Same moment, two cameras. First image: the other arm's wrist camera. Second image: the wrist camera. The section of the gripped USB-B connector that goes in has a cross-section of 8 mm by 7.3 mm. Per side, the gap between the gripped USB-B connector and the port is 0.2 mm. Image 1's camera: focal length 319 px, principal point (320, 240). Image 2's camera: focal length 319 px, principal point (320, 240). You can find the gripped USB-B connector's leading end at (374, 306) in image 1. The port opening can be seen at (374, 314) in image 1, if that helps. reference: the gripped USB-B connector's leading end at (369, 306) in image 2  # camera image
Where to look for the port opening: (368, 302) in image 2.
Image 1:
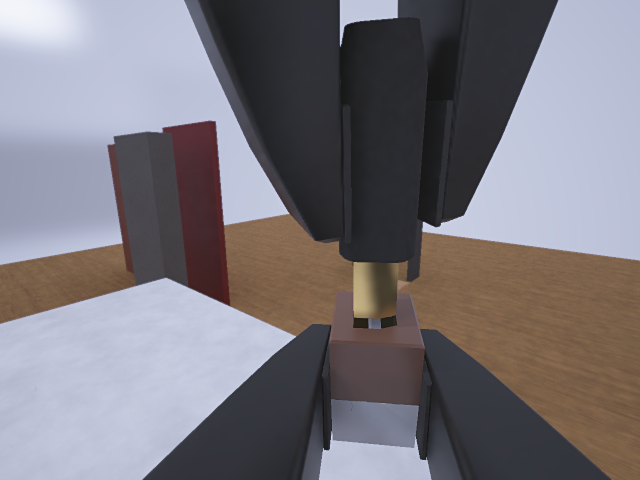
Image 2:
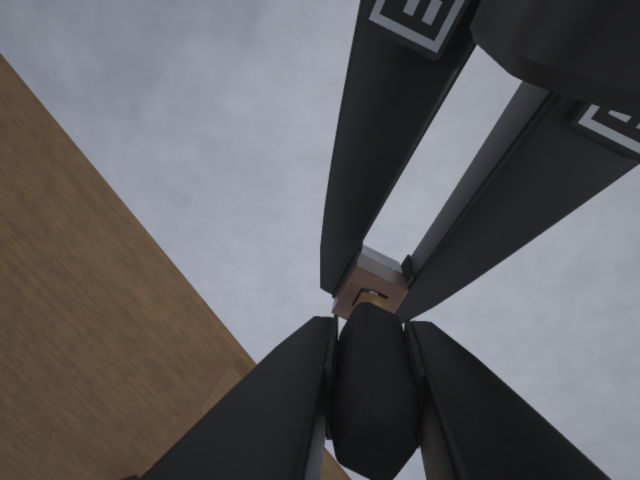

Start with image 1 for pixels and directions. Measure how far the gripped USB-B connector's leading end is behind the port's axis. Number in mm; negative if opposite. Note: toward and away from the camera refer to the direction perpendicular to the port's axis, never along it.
0.1
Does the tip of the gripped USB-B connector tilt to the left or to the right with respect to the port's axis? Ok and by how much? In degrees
Right, 0.4°
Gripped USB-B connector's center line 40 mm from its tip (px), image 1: (379, 60)
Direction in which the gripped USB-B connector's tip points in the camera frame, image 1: [0.05, 0.93, 0.37]
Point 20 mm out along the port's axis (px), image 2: (370, 344)
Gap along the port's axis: 1.7 mm
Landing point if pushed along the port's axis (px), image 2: (368, 303)
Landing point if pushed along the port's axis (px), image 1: (374, 314)
